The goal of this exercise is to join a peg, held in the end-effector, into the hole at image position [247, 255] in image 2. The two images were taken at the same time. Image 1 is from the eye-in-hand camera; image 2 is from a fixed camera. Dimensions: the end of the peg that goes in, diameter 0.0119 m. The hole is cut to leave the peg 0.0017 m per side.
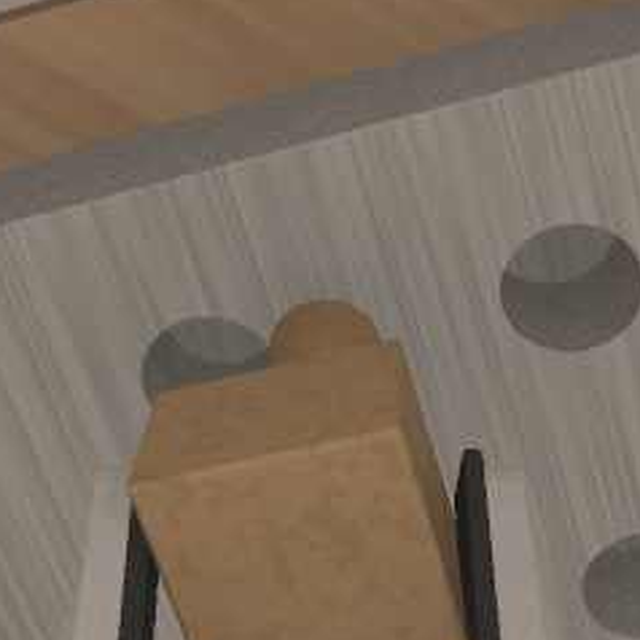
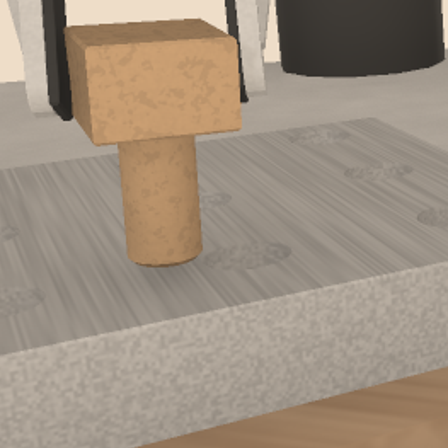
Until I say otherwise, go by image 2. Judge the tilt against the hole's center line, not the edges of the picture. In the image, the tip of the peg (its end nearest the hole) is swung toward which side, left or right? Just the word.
left
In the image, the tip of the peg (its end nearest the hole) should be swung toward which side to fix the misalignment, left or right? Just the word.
right
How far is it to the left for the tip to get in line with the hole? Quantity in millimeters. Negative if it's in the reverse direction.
-13.2
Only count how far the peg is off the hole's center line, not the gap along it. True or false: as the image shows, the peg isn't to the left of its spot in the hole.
False
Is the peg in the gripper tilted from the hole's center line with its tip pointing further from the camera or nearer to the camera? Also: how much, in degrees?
2 degrees further
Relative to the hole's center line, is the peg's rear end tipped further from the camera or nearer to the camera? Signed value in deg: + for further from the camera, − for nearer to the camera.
-2
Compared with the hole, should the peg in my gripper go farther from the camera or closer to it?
It should go farther from the camera.
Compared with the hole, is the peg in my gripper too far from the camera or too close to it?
It's too close to the camera.
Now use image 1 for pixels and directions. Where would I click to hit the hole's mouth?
(210, 378)
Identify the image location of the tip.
(326, 346)
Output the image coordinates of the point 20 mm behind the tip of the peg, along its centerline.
(314, 451)
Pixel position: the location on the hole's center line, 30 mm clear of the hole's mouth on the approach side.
(177, 557)
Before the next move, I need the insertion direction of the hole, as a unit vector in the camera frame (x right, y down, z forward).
[0.03, -0.37, 0.93]
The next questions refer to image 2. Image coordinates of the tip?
(165, 256)
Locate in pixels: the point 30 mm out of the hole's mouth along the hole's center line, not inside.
(230, 85)
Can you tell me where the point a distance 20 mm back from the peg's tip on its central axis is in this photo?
(156, 140)
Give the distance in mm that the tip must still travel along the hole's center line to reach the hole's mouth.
3.1 mm
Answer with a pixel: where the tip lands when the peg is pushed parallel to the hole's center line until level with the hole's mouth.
(167, 274)
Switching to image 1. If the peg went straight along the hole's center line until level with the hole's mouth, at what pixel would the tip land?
(327, 331)
